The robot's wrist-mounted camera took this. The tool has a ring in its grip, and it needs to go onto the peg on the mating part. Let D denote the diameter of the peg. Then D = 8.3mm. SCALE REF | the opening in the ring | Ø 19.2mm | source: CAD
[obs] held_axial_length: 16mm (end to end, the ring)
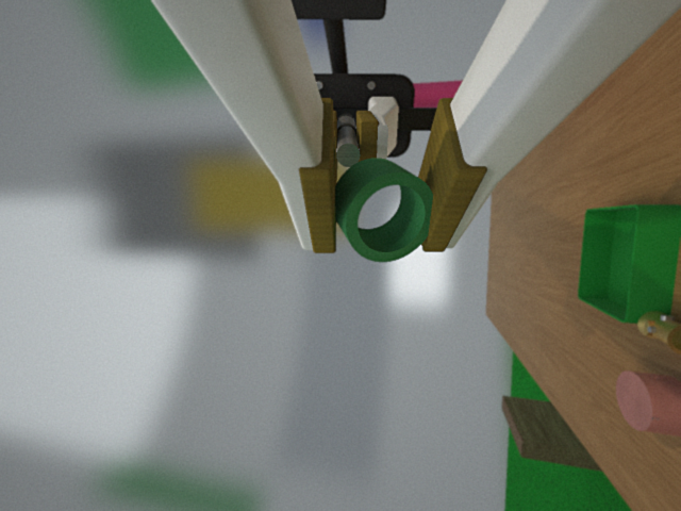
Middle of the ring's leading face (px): [371, 200]
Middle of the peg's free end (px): [348, 155]
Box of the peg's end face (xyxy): [336, 143, 359, 167]
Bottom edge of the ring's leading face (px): [370, 237]
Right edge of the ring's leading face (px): [410, 196]
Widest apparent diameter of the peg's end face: 24 px
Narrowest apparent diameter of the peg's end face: 23 px
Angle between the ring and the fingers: 60 degrees
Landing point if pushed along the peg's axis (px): [367, 179]
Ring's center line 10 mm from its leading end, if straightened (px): [374, 212]
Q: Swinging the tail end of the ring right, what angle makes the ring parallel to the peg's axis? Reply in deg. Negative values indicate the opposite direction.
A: -15
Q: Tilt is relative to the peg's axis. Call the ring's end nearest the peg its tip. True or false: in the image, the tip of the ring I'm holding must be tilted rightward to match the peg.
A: True
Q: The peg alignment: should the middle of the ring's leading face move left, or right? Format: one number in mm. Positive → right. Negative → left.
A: -6.9
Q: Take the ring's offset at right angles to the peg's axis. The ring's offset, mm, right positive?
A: 6.9 mm
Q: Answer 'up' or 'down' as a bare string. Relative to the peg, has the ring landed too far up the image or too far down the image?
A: down
